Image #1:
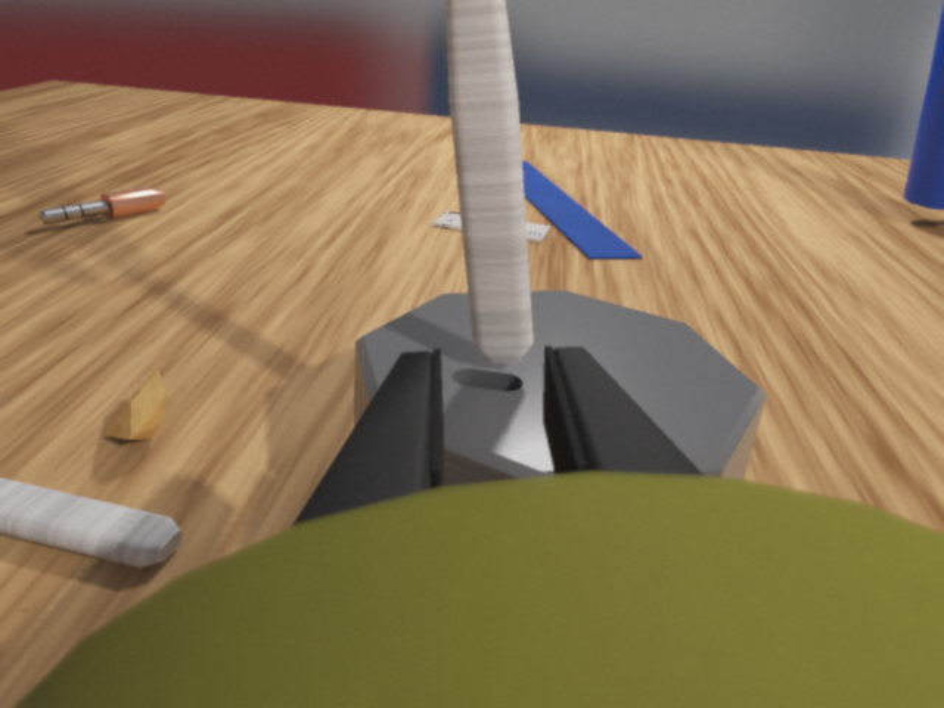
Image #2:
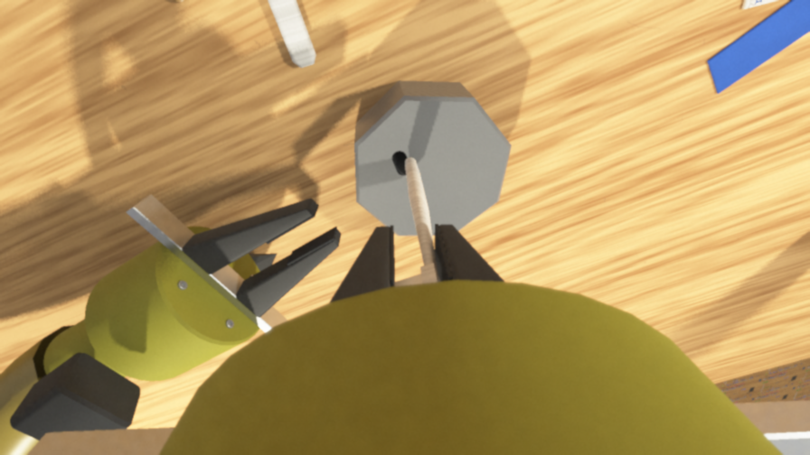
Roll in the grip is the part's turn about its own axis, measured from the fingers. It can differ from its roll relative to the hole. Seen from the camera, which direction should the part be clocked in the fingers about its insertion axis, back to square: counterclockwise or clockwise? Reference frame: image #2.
clockwise
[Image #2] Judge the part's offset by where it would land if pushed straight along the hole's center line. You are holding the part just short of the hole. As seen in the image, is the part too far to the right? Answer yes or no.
Yes
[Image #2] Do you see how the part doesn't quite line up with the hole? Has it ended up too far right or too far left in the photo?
It's ended up too far right.
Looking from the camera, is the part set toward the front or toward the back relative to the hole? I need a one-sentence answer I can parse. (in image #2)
It is set toward the back.
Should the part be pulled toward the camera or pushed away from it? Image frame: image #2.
pulled
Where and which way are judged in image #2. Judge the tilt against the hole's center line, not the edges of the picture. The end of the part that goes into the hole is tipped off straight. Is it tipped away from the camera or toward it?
away
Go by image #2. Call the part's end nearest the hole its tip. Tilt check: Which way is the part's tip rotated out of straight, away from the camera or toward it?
The tip is rotated 9.2° away from the camera.
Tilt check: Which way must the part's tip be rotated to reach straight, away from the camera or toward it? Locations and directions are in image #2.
The tip must be rotated 9.2° toward the camera.
